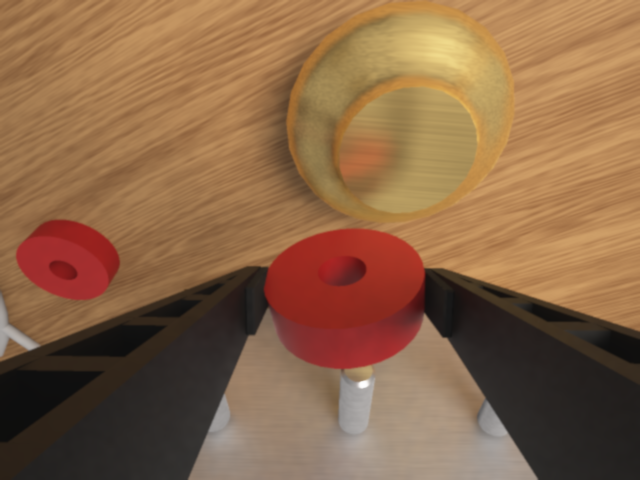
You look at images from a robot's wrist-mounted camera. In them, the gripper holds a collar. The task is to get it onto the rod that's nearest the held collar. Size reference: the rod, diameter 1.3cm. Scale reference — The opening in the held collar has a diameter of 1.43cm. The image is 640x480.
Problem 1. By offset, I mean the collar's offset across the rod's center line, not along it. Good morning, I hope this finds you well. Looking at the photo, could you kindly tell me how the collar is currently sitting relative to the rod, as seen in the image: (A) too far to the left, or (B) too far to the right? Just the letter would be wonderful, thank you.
A
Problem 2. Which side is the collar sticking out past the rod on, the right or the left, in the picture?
left
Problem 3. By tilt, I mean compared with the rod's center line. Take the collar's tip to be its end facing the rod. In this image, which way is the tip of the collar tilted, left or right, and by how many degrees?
Right, 9 degrees
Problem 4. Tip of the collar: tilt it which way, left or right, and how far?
9° to the left
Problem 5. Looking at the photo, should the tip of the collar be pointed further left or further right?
It should be pointed further left.
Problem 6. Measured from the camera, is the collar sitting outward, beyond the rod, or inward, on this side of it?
Inward
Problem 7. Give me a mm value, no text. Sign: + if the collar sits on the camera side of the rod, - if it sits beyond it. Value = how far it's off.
2.6
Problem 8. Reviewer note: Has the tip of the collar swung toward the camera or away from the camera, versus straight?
The tip has swung 4° toward the camera.
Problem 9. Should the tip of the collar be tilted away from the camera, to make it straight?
Yes
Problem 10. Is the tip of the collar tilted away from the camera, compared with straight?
No
